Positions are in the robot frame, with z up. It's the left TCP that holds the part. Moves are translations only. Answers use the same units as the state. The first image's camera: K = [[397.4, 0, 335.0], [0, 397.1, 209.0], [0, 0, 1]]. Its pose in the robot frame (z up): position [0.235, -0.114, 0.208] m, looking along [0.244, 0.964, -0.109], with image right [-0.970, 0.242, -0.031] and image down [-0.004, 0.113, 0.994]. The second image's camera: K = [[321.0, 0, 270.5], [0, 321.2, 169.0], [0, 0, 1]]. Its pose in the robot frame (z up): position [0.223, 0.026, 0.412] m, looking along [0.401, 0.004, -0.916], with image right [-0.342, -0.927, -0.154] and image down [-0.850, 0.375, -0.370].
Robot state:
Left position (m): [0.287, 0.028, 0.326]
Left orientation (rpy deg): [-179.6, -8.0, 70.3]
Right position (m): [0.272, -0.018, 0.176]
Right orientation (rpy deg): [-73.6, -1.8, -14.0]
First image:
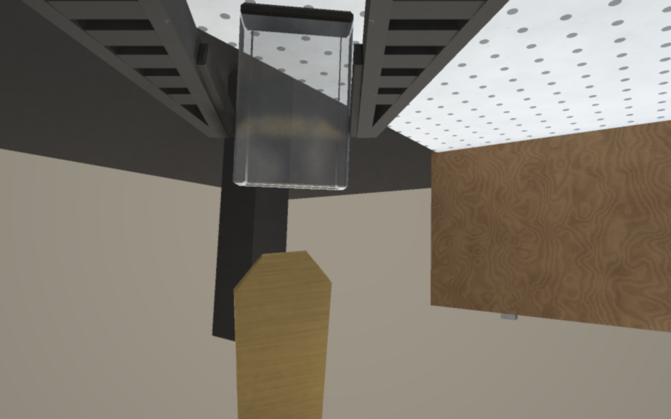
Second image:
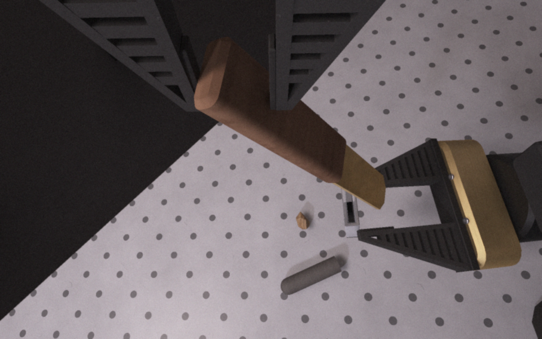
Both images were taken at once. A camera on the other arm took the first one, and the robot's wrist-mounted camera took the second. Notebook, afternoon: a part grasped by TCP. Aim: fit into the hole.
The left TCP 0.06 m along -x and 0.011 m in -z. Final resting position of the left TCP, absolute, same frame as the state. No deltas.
[0.227, 0.028, 0.315]
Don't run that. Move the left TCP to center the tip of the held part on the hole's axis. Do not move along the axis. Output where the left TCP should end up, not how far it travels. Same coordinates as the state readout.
[0.294, 0.048, 0.324]
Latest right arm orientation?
[-73.6, -1.8, -14.0]
